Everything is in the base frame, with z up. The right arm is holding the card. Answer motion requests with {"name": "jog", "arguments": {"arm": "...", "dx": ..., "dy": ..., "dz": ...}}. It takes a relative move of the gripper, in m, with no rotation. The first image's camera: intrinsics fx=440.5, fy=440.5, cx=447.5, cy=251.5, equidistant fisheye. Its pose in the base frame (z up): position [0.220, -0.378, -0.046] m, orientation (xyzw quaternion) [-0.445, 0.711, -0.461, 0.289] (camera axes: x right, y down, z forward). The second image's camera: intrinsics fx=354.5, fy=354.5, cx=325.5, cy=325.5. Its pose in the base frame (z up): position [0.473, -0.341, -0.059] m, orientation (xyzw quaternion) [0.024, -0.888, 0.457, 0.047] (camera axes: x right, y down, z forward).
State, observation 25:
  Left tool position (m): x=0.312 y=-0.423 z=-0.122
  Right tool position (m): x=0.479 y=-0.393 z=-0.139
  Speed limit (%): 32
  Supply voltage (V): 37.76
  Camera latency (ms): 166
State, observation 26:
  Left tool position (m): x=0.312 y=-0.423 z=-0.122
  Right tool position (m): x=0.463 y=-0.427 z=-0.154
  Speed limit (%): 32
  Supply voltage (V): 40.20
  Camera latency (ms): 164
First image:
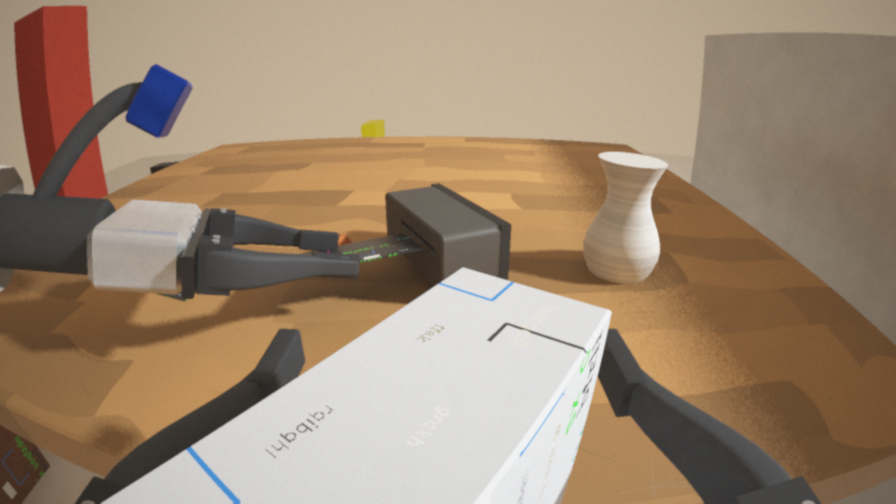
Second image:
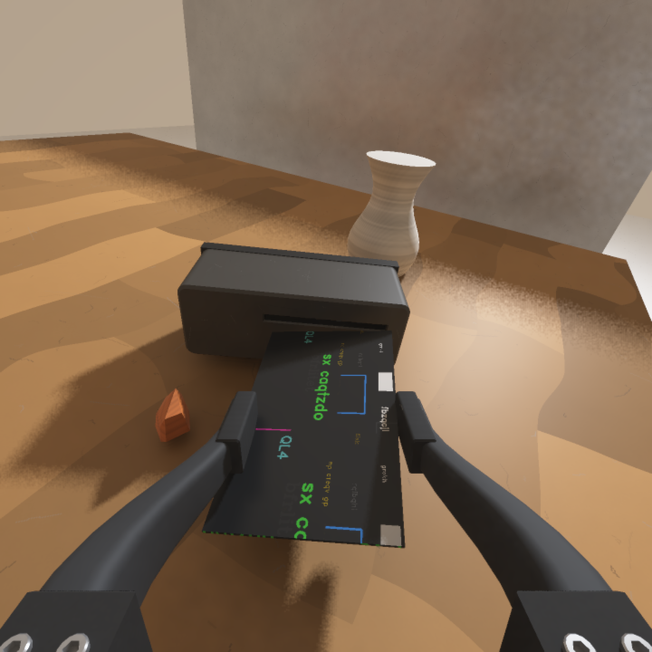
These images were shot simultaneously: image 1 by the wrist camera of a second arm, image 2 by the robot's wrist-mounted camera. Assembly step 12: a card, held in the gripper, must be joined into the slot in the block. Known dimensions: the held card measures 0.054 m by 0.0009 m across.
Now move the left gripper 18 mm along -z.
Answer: {"name": "jog", "arguments": {"arm": "left", "dx": 0.000, "dy": 0.000, "dz": -0.018}}
